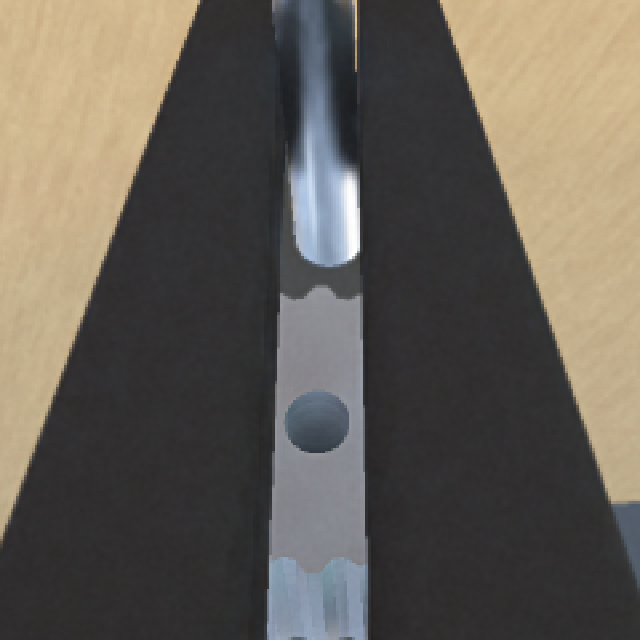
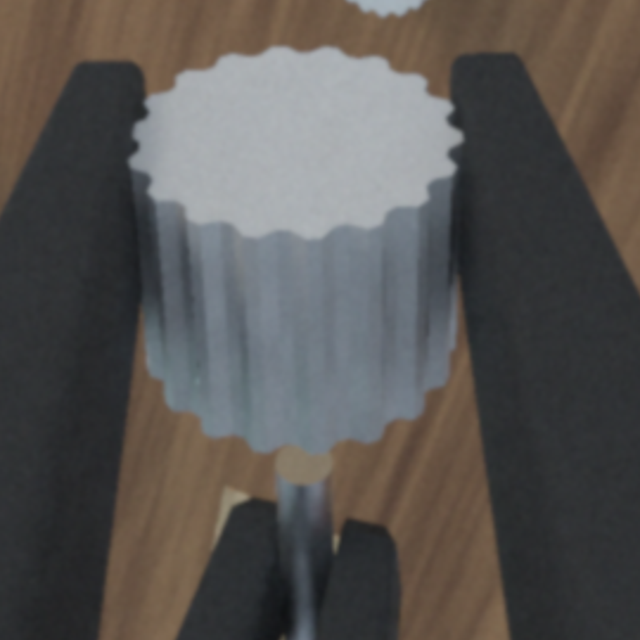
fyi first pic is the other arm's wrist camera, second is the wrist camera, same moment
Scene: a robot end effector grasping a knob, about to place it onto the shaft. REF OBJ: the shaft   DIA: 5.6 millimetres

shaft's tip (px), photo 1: (329, 235)
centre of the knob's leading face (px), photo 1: (317, 421)
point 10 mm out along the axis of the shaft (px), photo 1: (333, 292)
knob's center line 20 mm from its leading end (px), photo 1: (325, 505)
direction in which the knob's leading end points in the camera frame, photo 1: [-0.03, -0.66, -0.76]
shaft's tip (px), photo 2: (304, 462)
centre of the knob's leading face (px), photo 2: (300, 338)
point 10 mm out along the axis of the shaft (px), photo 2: (301, 386)
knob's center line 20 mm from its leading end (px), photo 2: (294, 149)
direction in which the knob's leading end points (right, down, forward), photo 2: [0.03, 0.87, 0.49]
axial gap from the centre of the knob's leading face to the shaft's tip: 22 mm
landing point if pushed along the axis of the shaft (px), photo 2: (305, 517)
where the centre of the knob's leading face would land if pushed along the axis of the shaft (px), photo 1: (306, 308)
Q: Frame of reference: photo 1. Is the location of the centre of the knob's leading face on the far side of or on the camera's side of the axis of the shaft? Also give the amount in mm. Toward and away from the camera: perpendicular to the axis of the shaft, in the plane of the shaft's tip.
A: camera's side, 6 mm
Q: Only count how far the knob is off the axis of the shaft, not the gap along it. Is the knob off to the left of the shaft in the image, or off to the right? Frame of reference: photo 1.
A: It's off to the left.
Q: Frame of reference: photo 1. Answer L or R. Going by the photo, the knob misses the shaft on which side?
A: L
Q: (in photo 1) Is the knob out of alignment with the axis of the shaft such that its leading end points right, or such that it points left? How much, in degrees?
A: 0°
